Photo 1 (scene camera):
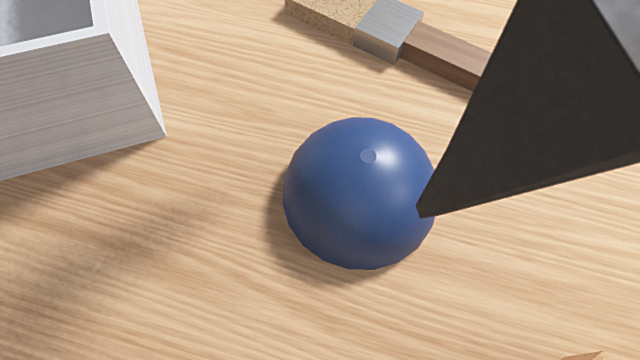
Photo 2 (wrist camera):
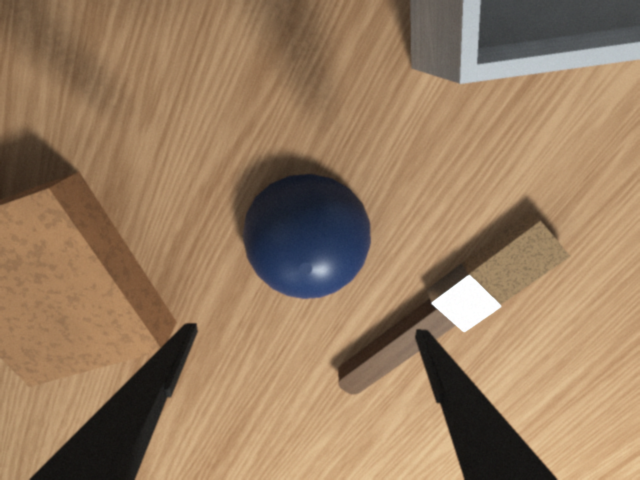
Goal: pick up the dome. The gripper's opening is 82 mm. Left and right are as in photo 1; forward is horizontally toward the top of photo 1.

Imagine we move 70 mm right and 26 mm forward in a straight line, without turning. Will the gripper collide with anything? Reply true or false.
false
